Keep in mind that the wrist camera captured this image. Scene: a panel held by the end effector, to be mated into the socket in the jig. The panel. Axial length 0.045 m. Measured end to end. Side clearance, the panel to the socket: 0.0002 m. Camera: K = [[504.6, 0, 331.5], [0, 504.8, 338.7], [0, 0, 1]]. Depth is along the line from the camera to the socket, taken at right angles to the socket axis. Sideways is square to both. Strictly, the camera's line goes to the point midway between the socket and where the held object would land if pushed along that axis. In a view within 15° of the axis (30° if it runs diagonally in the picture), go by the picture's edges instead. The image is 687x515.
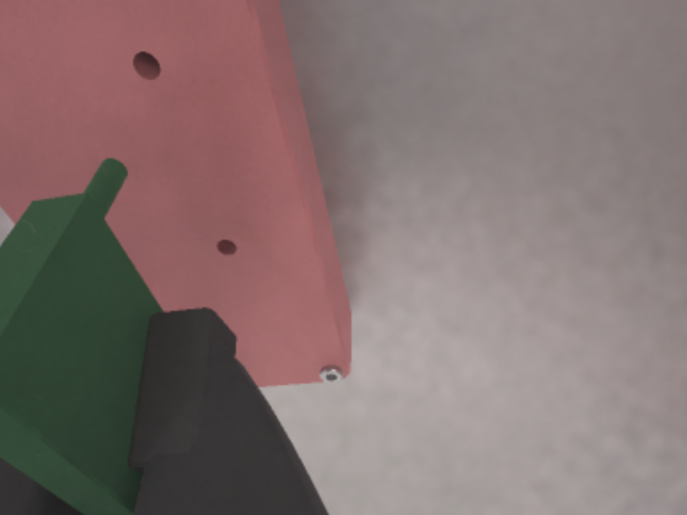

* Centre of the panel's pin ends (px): [167, 259]
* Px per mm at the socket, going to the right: 5.6
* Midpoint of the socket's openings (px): [192, 170]
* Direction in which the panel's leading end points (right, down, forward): [0.04, -0.76, 0.65]
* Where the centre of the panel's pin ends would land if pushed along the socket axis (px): [185, 210]
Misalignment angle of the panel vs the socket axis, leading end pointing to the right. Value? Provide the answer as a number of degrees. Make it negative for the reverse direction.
0
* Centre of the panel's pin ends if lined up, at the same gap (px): [173, 217]
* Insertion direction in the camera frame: [0.04, -0.76, 0.65]
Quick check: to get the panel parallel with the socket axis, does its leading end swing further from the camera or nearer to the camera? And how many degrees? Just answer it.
0°
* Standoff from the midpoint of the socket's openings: 15.0 mm
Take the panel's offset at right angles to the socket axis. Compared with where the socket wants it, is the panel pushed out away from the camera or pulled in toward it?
Pushed out
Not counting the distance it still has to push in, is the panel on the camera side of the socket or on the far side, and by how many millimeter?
On the far side, 9.8 mm.
